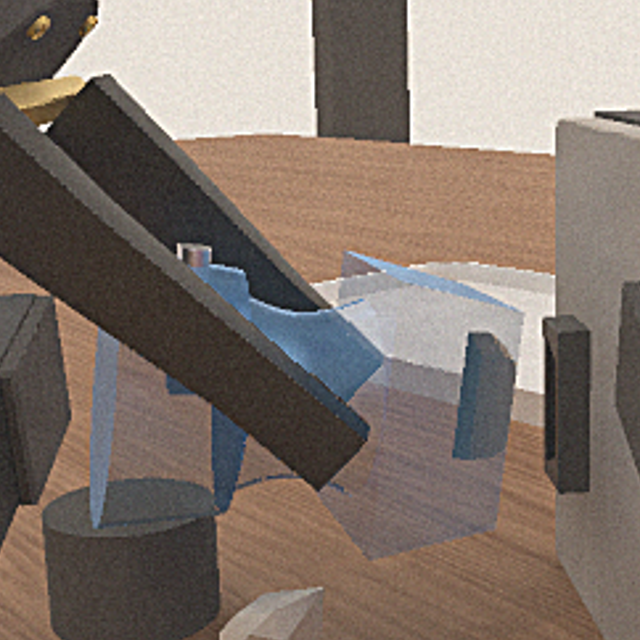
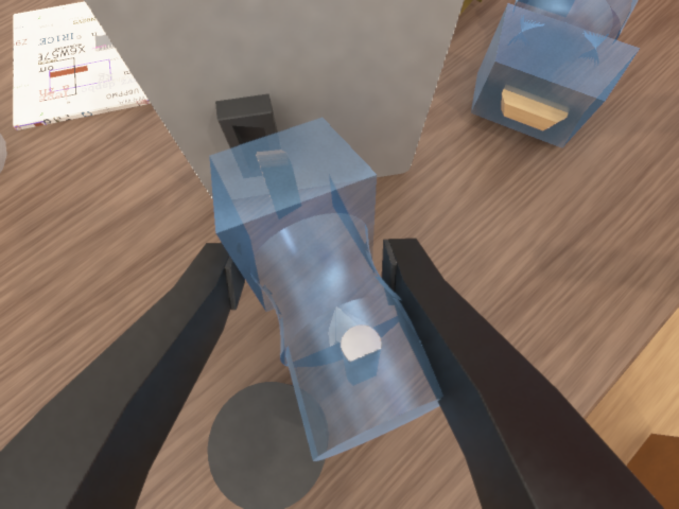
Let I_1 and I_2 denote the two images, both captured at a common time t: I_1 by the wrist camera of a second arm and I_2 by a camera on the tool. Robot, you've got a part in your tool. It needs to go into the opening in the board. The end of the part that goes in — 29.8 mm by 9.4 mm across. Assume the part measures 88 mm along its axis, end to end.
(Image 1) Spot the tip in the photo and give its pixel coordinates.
(505, 402)

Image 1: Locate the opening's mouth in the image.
(550, 403)

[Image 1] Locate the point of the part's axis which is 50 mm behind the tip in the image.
(289, 394)

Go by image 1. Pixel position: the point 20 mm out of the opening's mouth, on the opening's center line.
(464, 408)

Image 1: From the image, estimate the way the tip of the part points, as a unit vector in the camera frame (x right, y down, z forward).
[0.94, 0.05, 0.35]

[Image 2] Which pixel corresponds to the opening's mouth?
(255, 149)

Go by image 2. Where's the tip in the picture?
(275, 171)

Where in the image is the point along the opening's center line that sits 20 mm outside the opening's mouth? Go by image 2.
(262, 199)

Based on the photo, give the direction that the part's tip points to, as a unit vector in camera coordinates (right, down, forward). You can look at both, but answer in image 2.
[-0.38, -0.82, 0.44]

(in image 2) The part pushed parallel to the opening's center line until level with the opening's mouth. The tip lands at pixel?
(271, 143)

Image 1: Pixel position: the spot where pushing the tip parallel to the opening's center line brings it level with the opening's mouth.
(555, 399)

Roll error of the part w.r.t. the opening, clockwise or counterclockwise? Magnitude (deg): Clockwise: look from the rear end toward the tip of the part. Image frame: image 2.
counterclockwise, 1 degree

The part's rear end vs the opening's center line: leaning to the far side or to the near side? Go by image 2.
near side

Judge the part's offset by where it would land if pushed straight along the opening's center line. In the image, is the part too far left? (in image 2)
No

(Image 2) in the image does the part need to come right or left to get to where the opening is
left

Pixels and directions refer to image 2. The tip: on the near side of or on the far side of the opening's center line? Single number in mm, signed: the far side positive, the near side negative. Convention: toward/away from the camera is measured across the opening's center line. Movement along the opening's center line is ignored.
-3.2

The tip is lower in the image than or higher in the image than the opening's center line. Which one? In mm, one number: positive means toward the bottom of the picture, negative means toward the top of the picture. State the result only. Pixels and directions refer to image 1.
-0.8
